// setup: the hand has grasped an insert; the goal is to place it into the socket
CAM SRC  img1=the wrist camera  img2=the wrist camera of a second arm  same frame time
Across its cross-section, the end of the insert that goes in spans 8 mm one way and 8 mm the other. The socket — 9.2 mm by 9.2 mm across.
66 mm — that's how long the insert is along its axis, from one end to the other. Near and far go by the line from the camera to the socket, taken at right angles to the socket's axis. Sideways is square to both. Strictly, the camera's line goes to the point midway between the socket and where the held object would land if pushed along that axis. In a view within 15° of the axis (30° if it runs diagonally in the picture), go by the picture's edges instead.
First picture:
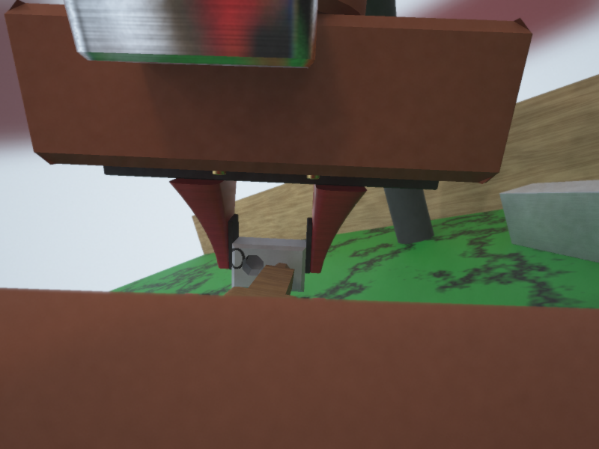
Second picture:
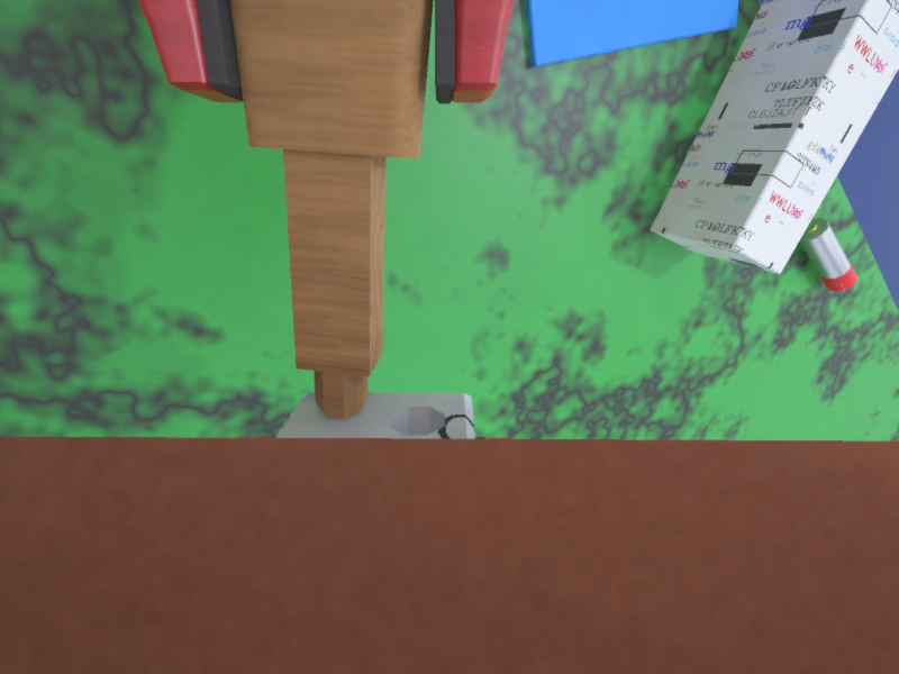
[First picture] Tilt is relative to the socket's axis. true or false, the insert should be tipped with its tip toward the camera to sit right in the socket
true

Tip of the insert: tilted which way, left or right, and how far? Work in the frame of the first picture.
5° to the right

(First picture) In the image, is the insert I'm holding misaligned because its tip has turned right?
Yes

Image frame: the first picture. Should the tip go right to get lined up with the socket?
no

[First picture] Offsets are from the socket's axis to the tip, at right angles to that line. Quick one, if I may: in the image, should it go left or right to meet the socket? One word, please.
left

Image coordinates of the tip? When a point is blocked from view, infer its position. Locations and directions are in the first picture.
(281, 271)

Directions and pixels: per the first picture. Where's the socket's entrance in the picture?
(252, 265)

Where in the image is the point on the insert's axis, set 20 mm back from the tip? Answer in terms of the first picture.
(274, 285)

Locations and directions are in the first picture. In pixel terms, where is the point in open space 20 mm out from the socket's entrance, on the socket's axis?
(243, 281)

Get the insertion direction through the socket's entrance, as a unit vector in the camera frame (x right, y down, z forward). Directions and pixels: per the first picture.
[0.02, -0.14, 0.99]

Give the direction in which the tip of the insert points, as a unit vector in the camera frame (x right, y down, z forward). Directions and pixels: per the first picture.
[0.09, -0.08, 0.99]

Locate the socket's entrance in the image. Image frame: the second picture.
(417, 420)

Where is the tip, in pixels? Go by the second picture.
(342, 407)

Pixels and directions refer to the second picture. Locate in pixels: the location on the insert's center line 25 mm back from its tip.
(339, 262)

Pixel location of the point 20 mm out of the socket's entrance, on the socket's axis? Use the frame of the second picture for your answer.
(414, 304)

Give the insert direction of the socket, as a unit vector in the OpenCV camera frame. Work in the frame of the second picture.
[0.00, 0.95, 0.31]

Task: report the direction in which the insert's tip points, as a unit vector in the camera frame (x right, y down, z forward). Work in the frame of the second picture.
[-0.07, 0.93, 0.36]

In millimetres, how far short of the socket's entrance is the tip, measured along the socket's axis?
1.5 mm

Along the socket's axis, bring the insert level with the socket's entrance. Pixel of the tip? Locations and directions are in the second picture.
(342, 415)

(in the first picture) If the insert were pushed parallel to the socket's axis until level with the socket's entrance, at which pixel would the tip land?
(282, 270)

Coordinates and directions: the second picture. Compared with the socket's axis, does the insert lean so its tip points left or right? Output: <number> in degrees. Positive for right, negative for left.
-3

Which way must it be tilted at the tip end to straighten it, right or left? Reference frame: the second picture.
right

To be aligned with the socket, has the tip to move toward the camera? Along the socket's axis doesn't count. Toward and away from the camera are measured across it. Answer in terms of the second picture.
yes

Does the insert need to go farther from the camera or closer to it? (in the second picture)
Closer to the camera, by 3.7 mm.
